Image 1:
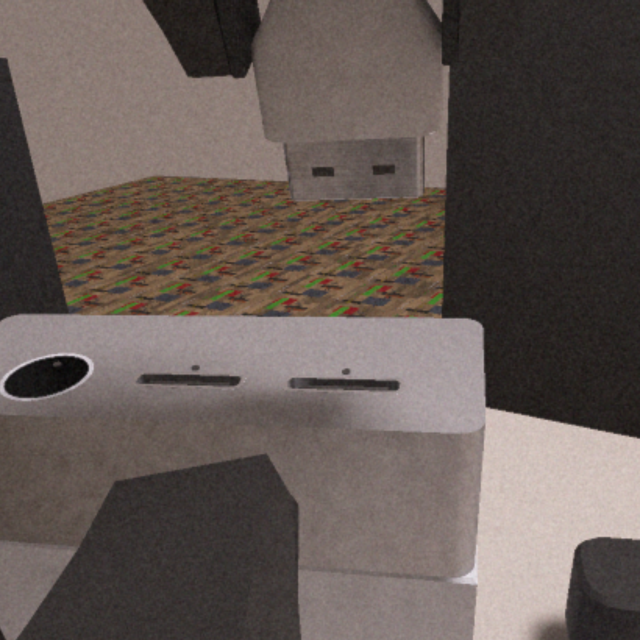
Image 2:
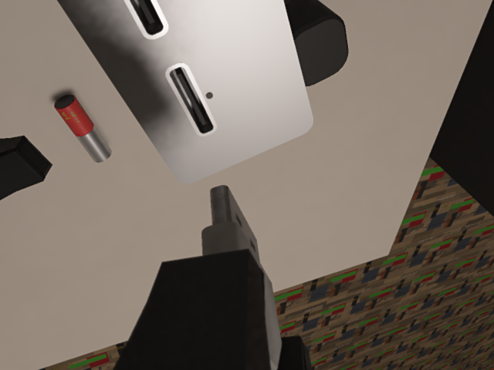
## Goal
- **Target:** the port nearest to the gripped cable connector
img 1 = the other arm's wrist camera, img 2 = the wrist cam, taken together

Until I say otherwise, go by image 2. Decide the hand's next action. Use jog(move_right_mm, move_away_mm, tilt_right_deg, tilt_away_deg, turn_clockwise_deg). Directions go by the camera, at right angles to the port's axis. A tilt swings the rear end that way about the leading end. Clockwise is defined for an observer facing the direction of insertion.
jog(-0.5, -4.7, 10, -1, 0)
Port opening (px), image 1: (342, 384)
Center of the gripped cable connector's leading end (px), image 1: (356, 194)
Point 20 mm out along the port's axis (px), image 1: (337, 297)
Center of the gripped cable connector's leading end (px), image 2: (235, 216)
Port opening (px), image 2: (192, 102)
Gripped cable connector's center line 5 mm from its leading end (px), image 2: (237, 235)
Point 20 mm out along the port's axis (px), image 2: (208, 147)
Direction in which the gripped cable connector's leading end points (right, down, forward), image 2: [-0.11, -0.74, 0.66]
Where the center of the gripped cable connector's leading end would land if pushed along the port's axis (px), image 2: (199, 114)
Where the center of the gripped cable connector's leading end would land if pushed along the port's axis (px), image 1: (365, 385)
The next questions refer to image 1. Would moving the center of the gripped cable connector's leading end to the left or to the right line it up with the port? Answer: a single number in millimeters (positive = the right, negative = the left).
-4.7
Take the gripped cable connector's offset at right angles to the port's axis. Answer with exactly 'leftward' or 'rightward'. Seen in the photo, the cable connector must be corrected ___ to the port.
leftward
